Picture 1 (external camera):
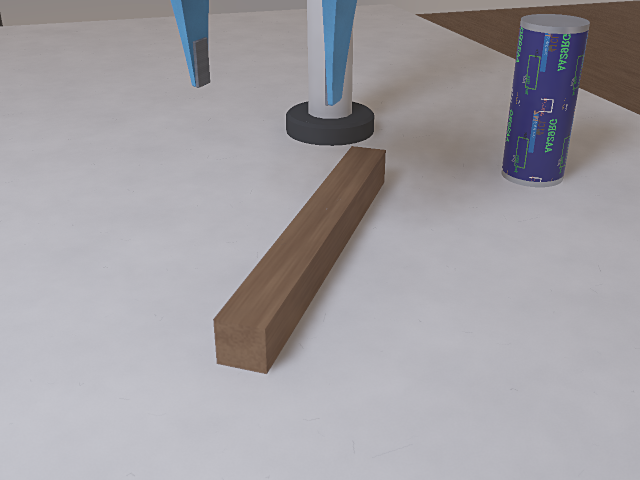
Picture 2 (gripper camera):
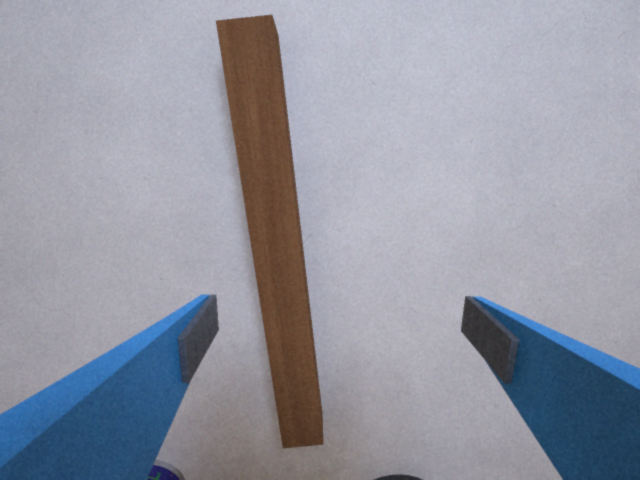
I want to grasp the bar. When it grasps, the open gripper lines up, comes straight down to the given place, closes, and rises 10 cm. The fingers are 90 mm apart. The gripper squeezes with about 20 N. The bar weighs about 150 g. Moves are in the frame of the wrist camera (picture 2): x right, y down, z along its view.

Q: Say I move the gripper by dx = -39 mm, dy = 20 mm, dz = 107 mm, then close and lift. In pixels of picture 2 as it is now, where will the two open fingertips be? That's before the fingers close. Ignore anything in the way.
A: (209, 306) and (339, 307)

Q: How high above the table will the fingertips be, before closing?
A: 16 mm

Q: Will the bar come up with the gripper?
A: Yes.

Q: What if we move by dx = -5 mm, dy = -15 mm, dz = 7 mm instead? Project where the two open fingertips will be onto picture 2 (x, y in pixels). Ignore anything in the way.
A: (210, 270) and (441, 272)

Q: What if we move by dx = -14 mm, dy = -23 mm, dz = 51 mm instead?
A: (222, 246) and (394, 247)

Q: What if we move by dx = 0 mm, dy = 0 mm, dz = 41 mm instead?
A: (244, 293) and (426, 294)

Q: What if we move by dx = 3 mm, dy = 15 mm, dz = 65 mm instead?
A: (259, 313) and (418, 314)
